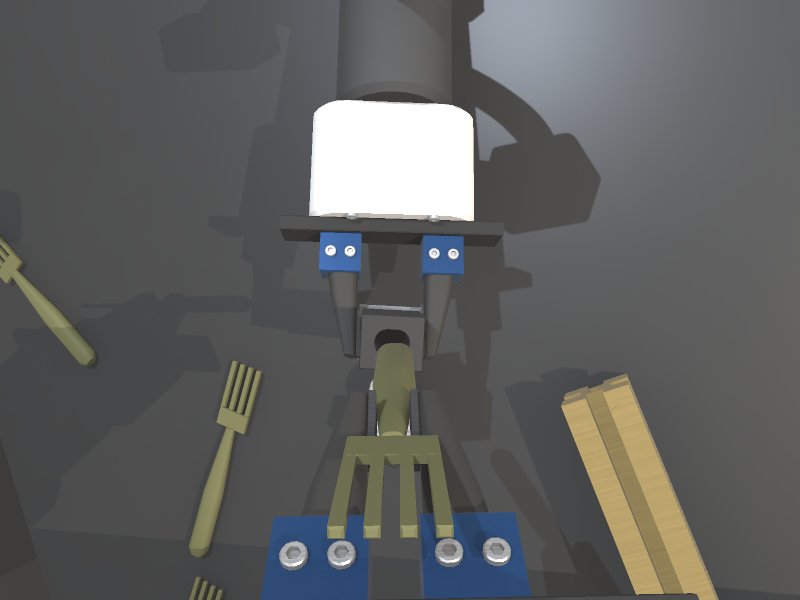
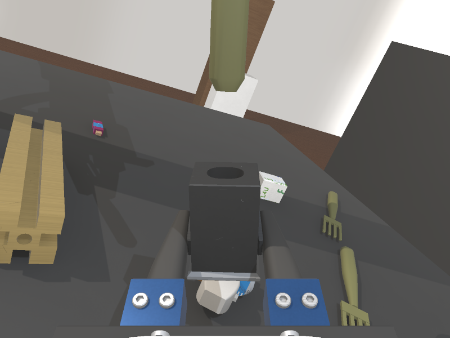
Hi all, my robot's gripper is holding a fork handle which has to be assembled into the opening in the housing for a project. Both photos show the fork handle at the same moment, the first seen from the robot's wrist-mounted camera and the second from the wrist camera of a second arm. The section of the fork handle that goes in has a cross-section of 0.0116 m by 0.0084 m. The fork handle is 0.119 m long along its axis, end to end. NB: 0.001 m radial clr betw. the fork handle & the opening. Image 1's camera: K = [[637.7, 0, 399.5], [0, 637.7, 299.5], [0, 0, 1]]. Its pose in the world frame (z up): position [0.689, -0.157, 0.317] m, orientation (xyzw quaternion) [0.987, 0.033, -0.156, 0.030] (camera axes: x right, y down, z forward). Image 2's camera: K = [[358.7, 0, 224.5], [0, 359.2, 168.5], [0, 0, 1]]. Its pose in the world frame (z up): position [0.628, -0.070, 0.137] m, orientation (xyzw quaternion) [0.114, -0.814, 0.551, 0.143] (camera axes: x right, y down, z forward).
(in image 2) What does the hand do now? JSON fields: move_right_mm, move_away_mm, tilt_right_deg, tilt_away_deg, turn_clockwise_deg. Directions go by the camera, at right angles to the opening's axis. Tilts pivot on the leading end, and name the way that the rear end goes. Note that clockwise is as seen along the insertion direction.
{"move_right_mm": 0.0, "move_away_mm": 0.0, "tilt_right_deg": -2, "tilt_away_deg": -5, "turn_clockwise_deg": 4}
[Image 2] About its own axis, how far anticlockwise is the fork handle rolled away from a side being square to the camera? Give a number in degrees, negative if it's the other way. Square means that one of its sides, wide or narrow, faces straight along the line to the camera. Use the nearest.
+2.9
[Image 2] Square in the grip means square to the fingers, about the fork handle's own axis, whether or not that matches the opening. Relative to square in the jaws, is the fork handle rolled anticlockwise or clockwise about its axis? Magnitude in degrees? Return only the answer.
0.1° clockwise
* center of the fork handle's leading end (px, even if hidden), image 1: (394, 353)
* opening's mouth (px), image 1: (392, 343)
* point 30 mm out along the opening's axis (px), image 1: (395, 353)
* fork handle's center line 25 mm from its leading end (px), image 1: (394, 372)
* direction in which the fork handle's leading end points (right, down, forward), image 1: [0.00, -0.14, 0.99]
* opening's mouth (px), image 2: (225, 172)
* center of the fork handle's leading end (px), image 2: (226, 90)
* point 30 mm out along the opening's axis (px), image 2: (226, 88)
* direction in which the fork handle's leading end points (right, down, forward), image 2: [-0.05, 0.95, 0.30]
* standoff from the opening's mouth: 29.3 mm
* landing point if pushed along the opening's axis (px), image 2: (225, 172)
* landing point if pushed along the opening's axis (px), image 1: (392, 343)
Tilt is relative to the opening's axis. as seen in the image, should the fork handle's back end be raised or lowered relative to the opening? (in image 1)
it should be raised.
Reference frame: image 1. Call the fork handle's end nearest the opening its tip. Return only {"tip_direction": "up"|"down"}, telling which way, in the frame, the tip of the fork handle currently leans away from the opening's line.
{"tip_direction": "up"}
